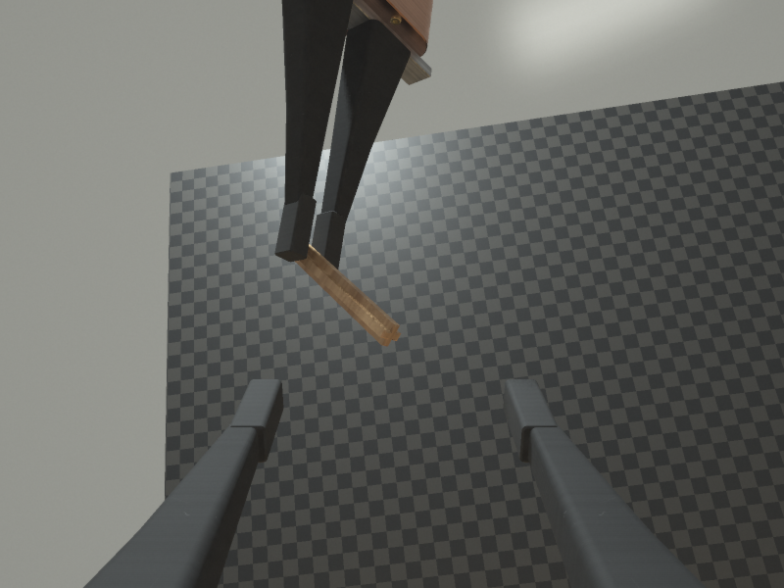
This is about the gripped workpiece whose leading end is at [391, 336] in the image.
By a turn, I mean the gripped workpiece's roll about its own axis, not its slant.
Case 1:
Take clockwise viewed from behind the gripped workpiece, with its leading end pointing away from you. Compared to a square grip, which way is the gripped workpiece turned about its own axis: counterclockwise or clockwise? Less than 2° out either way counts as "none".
clockwise
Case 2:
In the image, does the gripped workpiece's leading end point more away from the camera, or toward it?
toward
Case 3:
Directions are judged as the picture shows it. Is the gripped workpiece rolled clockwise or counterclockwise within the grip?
counterclockwise
